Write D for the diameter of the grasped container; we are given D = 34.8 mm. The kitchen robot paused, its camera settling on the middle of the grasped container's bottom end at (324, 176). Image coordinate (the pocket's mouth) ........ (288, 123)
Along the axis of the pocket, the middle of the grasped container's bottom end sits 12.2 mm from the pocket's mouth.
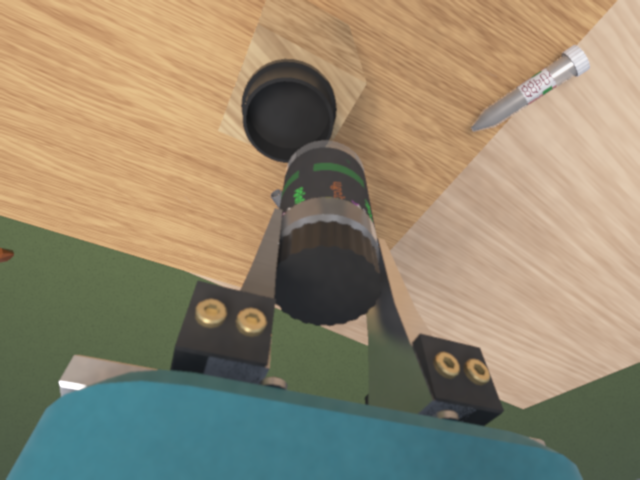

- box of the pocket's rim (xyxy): [246, 81, 329, 160]
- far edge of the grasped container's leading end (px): (323, 205)
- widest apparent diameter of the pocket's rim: 85 px
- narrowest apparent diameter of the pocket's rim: 78 px
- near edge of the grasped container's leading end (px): (326, 143)
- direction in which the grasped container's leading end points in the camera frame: [0.01, -0.61, 0.79]
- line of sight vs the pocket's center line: 26°
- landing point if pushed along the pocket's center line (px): (324, 161)
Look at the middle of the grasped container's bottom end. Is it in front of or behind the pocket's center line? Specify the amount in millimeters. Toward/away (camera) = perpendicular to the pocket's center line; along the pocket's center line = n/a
behind, 18.5 mm
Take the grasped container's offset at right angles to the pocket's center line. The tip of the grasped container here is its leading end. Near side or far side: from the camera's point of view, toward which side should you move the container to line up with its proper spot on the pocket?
Near side
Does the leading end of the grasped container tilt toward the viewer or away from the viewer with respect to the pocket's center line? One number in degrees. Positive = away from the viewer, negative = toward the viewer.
6
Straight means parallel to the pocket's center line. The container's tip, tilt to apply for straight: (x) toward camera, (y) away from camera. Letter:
x
